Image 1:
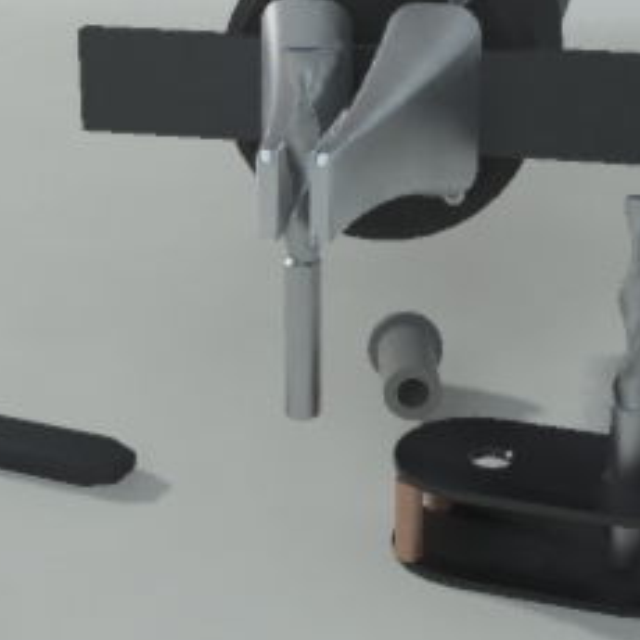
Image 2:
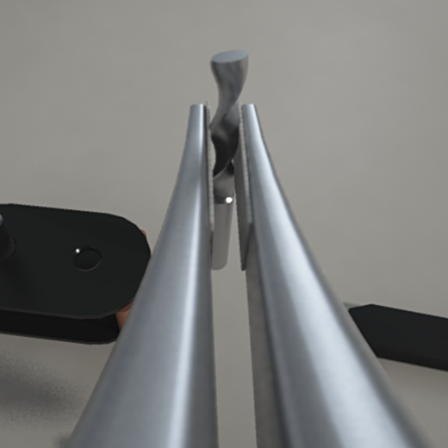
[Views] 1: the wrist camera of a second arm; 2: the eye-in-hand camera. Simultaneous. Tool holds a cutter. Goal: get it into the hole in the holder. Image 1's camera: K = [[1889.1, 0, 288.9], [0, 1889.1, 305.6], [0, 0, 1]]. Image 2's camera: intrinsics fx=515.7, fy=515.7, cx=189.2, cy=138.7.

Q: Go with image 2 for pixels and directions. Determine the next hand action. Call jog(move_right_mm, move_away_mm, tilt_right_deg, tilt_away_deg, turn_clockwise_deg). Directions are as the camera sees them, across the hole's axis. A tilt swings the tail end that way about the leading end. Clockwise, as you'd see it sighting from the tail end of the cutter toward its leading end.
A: jog(-33.9, 7.9, 0, 0, 0)
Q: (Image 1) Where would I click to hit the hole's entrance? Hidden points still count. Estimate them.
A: (491, 456)
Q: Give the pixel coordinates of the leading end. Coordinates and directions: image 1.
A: (303, 415)
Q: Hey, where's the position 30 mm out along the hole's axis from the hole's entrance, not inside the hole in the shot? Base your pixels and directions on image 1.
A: (497, 298)
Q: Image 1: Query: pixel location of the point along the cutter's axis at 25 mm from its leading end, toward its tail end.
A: (302, 286)
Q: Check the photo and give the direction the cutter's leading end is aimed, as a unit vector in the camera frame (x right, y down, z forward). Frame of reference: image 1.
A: [0.00, 0.93, 0.36]
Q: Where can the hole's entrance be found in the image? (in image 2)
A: (87, 257)
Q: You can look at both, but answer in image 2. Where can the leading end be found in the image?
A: (215, 260)
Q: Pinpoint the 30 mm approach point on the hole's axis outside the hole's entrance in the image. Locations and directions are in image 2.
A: (68, 191)
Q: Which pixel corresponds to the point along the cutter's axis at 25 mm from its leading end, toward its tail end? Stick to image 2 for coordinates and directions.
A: (219, 204)
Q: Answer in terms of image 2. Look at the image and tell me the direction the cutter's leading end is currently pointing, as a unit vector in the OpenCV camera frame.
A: [0.00, 0.68, 0.73]
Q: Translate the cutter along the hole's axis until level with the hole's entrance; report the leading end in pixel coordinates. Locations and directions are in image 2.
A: (214, 266)
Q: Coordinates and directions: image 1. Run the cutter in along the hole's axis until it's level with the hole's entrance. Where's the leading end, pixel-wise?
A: (303, 432)
